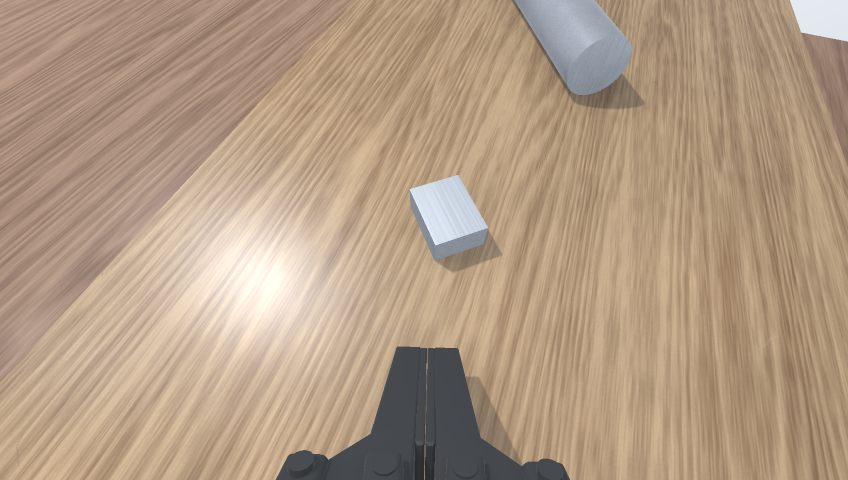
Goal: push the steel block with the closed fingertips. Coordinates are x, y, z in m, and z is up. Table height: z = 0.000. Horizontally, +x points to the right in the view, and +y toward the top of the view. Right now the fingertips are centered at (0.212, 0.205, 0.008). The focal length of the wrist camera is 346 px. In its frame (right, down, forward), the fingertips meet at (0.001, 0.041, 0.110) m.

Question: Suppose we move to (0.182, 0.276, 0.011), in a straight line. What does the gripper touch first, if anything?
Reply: Nothing
